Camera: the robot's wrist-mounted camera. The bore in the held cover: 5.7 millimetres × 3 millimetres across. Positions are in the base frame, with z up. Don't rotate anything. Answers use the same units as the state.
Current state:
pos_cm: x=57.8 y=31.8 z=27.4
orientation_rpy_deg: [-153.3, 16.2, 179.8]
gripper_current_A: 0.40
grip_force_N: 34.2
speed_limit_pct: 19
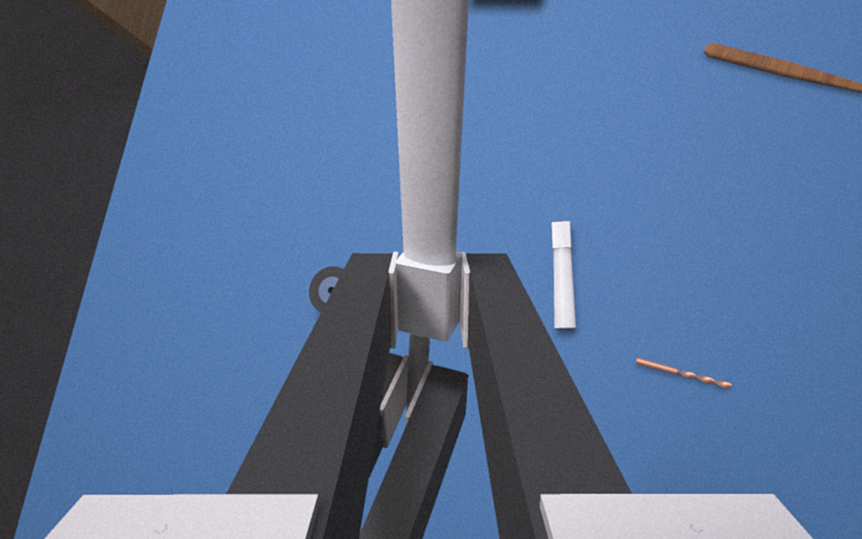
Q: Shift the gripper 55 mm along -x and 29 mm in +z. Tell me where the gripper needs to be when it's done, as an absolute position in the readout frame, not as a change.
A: x=52.3 y=31.8 z=30.3
